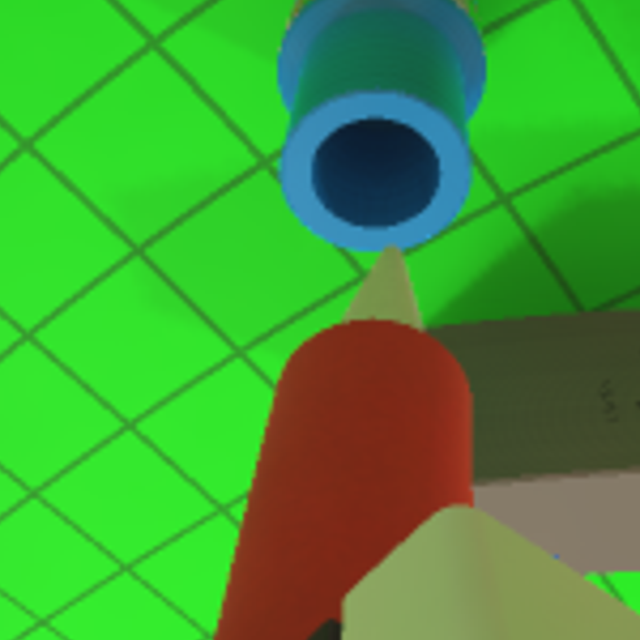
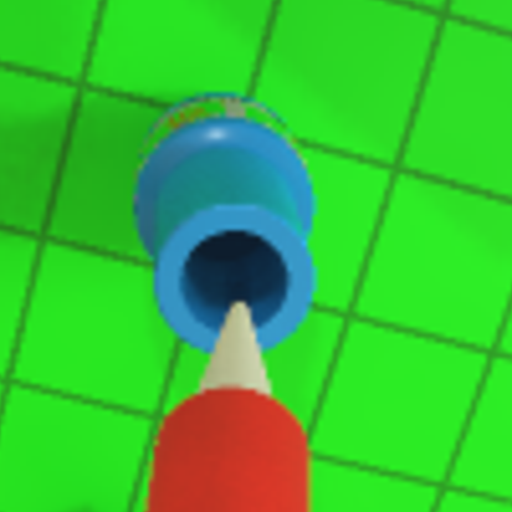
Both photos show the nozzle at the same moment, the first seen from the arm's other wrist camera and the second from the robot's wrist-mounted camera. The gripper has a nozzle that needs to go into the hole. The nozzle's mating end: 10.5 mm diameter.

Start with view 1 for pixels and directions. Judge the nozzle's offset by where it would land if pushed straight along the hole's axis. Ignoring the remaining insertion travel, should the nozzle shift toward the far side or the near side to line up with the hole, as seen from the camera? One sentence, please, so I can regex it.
It should shift toward the near side.
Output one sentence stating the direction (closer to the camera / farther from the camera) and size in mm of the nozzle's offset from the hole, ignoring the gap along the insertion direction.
The nozzle is 1.3 mm farther from the camera.
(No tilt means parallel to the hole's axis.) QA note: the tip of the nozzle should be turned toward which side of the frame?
Left
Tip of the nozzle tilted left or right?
Right
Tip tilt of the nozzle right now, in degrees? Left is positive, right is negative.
-2°
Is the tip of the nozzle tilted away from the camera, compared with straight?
Yes
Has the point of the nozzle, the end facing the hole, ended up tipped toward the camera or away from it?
Away from it
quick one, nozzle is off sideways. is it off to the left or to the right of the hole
to the right
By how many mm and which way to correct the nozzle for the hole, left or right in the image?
2.0 mm left
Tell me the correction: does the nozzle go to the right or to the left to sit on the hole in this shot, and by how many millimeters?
To the left, 2.0 millimeters
